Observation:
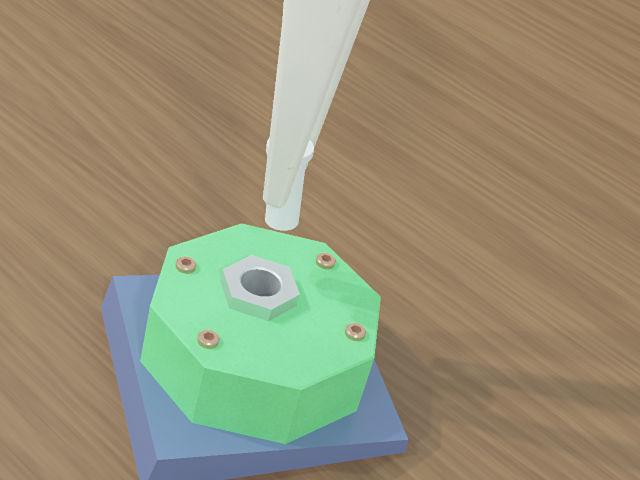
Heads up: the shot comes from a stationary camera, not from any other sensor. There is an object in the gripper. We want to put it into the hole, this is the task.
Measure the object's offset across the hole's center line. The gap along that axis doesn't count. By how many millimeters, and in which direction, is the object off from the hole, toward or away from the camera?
10 mm away from the camera

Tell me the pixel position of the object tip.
[281, 220]

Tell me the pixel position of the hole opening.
[261, 281]

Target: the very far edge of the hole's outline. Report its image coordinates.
[264, 269]

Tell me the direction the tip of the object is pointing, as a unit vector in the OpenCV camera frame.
[-0.11, 0.79, 0.61]

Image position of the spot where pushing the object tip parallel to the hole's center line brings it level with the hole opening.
[272, 259]

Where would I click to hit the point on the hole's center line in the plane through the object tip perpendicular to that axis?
[270, 242]
